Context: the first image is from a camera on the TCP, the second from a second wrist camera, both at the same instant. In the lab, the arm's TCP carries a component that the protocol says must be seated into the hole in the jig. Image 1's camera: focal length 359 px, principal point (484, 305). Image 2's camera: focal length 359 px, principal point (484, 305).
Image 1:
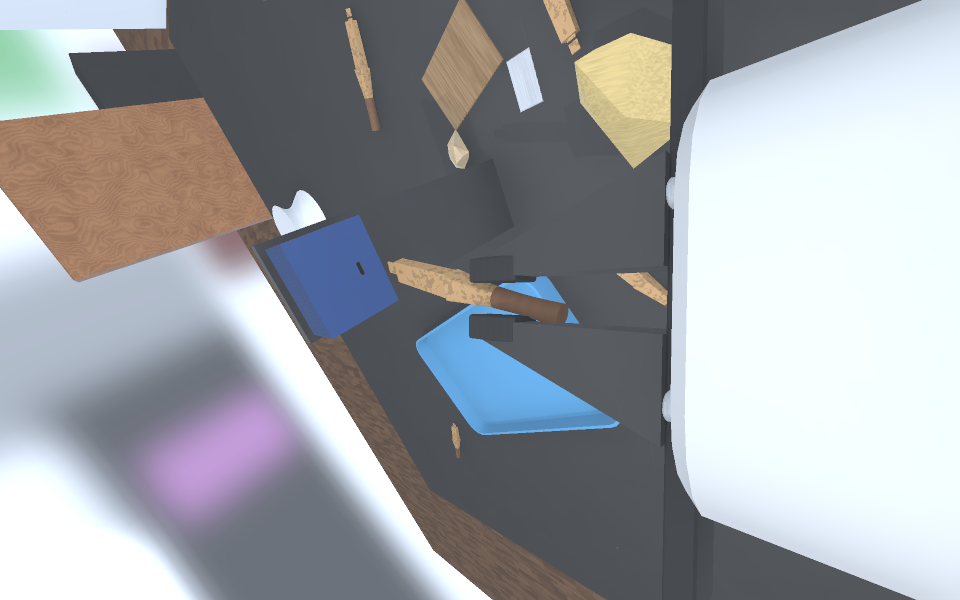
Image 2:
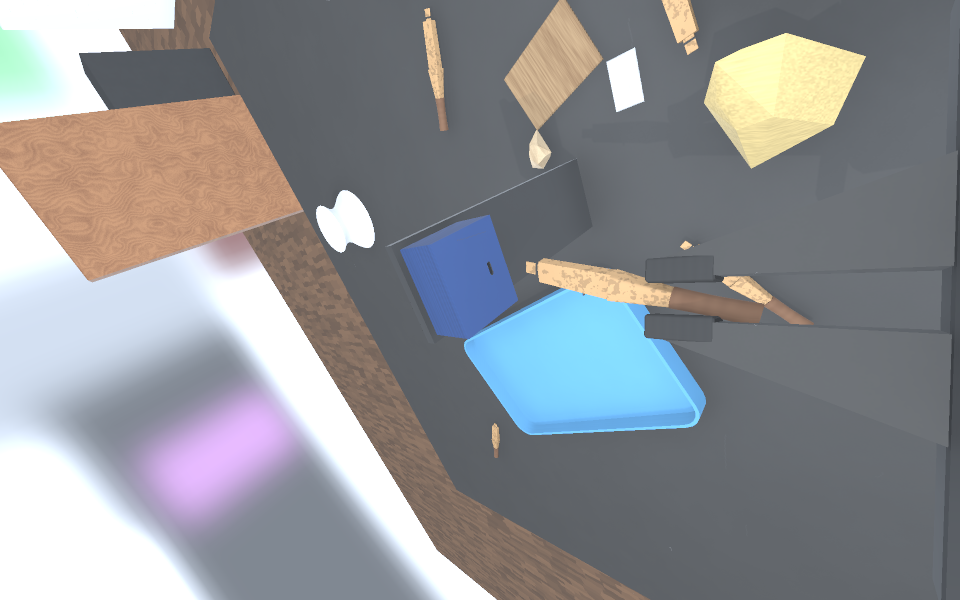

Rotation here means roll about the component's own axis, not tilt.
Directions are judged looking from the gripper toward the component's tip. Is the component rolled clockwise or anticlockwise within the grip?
Anticlockwise
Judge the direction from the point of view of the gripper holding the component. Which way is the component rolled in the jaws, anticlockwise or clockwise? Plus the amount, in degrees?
27° anticlockwise
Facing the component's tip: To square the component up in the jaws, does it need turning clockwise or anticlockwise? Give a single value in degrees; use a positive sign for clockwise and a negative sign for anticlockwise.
-27
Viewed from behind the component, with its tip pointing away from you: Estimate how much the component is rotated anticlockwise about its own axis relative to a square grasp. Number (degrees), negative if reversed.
27
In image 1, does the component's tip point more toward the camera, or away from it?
Away
